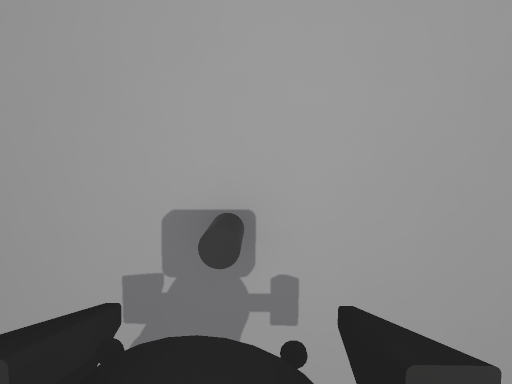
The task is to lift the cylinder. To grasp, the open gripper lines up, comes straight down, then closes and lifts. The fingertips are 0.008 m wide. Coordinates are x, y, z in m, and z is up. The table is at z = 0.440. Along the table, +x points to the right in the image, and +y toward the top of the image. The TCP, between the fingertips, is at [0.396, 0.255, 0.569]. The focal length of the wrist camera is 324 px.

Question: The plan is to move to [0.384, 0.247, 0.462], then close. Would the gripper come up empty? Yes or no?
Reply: No

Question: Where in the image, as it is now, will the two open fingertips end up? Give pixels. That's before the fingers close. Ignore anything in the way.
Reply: [168, 252] and [282, 253]

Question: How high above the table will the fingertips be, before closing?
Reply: 0.022 m
